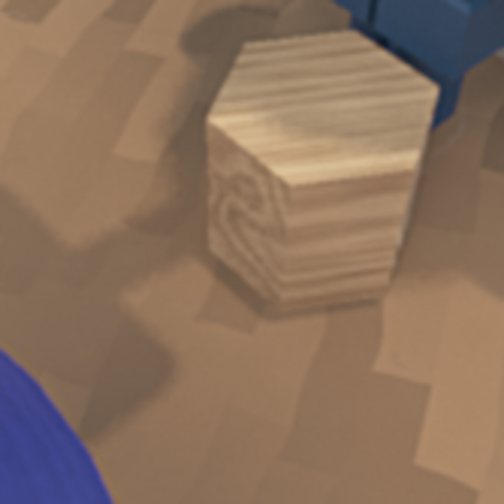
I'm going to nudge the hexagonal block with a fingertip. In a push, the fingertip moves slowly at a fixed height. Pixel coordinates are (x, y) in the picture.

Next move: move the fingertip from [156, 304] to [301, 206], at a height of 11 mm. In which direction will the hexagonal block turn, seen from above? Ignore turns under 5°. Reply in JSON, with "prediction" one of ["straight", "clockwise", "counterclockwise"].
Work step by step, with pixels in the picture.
In the picture, it goes mostly right.
The center of mass is at [316, 172]. Projected to the push's height, it's at [313, 199].
The push's line passes through the center of mass.
Pushing right, through the center of mass, slides it with almost no turn.
Answer: {"prediction": "straight"}
